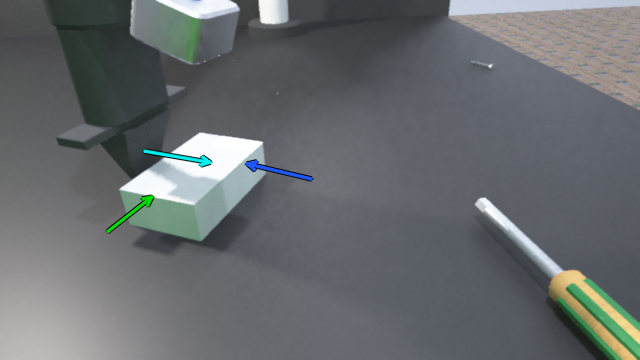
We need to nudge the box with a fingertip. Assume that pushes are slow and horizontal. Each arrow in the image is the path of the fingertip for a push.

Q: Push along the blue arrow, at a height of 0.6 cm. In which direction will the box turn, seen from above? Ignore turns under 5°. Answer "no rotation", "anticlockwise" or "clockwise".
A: anticlockwise

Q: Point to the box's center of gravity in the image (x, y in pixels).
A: (200, 180)
